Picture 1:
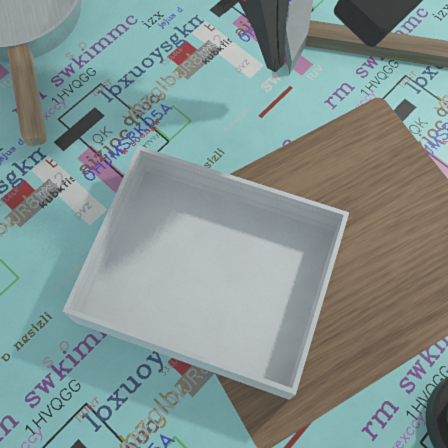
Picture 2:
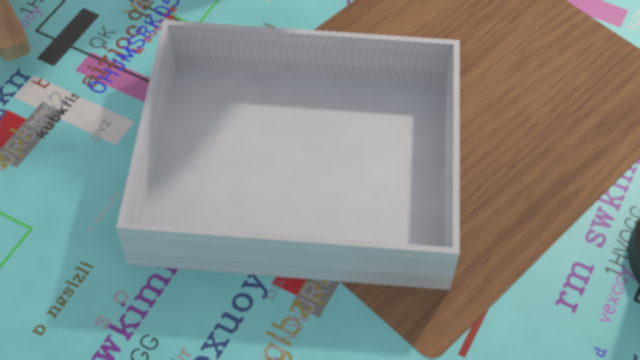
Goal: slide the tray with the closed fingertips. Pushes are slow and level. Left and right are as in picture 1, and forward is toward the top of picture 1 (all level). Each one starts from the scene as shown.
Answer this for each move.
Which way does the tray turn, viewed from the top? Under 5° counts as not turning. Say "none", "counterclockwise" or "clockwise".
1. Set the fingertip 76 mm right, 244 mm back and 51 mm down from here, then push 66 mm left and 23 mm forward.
none
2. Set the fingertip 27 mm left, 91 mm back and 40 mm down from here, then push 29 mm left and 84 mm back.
none
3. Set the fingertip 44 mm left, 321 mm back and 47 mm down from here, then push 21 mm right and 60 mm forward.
counterclockwise
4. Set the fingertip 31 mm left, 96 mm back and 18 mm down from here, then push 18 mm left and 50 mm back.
none
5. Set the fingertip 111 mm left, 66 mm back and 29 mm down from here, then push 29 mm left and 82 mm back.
counterclockwise
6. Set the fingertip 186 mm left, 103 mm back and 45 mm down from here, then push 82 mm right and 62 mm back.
none
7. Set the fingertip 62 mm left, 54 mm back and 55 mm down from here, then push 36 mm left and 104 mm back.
counterclockwise
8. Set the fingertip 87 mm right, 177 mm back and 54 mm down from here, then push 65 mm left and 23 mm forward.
counterclockwise
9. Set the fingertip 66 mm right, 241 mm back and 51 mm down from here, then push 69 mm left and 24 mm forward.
none
